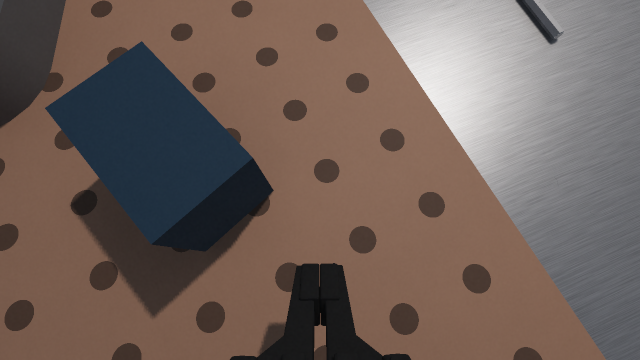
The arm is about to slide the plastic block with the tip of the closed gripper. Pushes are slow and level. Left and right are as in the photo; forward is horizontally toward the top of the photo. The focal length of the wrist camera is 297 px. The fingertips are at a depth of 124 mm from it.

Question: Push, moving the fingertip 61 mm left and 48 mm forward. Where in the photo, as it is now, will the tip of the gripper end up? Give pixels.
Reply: [189, 167]

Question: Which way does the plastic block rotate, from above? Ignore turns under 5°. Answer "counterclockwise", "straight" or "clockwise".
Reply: straight
